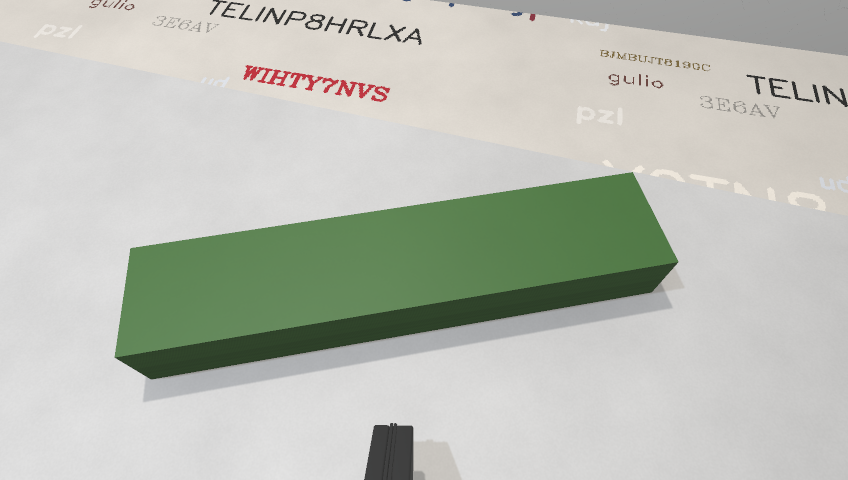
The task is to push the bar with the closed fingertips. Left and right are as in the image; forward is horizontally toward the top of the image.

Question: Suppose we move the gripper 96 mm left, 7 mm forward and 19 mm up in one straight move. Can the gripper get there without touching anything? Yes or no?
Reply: Yes

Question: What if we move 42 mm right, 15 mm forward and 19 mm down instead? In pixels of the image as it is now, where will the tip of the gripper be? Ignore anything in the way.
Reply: (521, 408)

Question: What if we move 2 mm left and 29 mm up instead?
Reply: (379, 425)

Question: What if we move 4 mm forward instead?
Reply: (394, 432)
